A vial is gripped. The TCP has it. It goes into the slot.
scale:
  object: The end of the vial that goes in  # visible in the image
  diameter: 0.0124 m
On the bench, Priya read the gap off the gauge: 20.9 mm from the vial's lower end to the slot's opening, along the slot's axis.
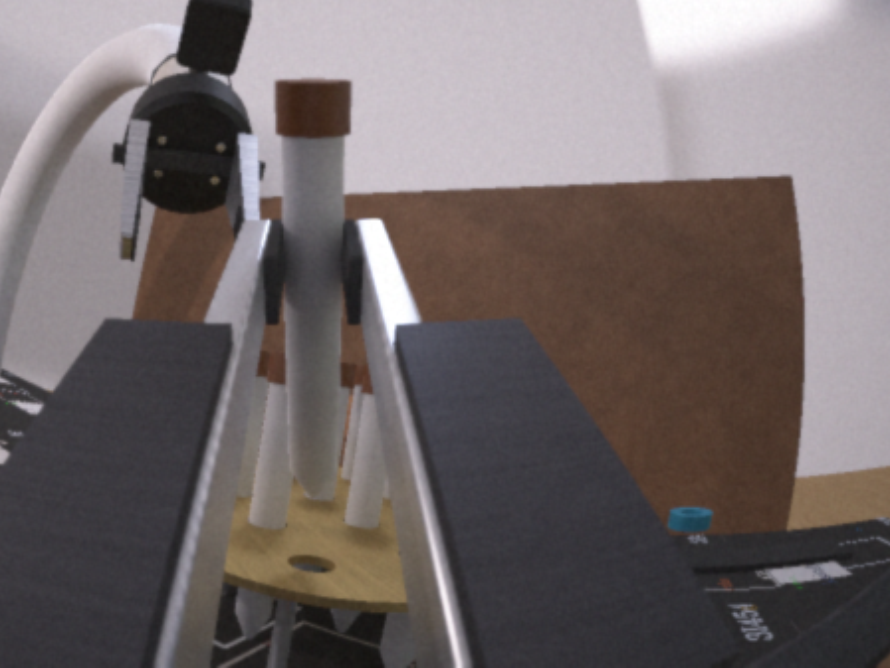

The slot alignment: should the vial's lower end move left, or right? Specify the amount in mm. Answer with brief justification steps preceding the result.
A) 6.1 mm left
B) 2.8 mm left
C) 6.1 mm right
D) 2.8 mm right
Tip at [313, 493], slot at [311, 563]
Gap along the axis ≈ 20.9 mm
Pushed straight in, it lands at [302, 560]
Its miss has a component of 10.1 px left
Scale that way ≈ 3.65 px/mm
Offset = 10.1 / 3.65 = 2.8 mm
=> D
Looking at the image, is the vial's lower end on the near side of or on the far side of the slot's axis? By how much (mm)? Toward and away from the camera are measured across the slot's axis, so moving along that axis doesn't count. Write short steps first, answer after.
Tip at [313, 493], slot at [311, 563]
Gap along the axis ≈ 20.9 mm
Pushed straight in, it lands at [302, 560]
Its miss has a component of 1.4 px to the far side
Scale that way ≈ 1.23 px/mm
Offset = 1.4 / 1.23 = 1.1 mm
=> Far side, 1.1 mm
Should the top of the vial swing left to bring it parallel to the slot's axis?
No
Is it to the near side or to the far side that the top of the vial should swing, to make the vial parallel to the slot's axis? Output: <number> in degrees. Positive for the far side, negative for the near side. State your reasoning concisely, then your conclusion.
If it were straight, the vial would be seen about 76° from end-on
It's seen about 43° from end-on
Its top leans 76 - 43 = 33° to the near side, so its tip points to the far side
=> +33
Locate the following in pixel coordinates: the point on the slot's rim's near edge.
[310, 572]
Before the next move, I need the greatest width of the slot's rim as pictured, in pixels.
49 px
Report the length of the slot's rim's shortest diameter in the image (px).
17 px
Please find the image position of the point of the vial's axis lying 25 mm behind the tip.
[313, 426]
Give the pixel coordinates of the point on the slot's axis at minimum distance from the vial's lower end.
[323, 495]
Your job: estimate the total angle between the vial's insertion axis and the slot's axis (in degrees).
34 degrees
